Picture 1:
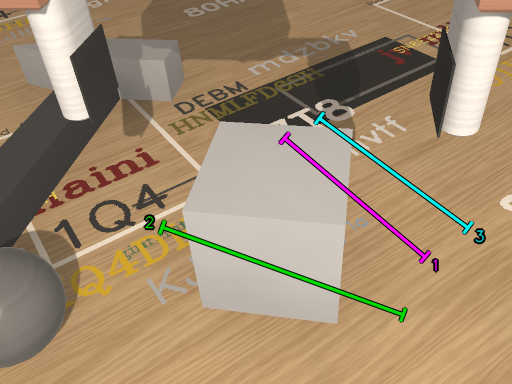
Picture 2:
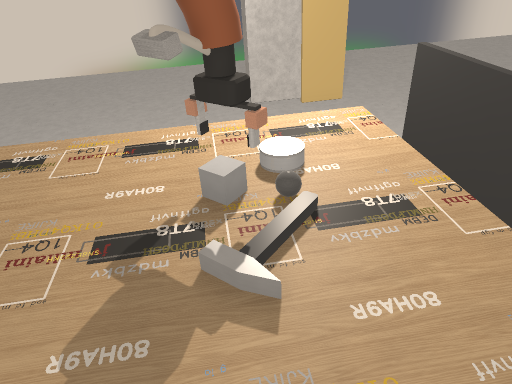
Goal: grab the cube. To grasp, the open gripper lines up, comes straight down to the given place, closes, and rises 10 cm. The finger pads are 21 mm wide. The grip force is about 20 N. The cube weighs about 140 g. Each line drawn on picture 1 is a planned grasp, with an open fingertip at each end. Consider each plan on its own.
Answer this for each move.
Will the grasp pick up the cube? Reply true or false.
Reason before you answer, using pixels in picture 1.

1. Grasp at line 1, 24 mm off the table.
Open fingertips: (284, 138) and (425, 256)
Way in: clear.
The fingers overlap it by 31 mm from their tips.
They meet a corner or a slope.
That's too steep for friction to hold.
Answer: false

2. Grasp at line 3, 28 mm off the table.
Open fingertips: (319, 118) and (467, 227)
Way in: clear.
Between the pads: nothing. They close 9 mm to the side of it.
Answer: false
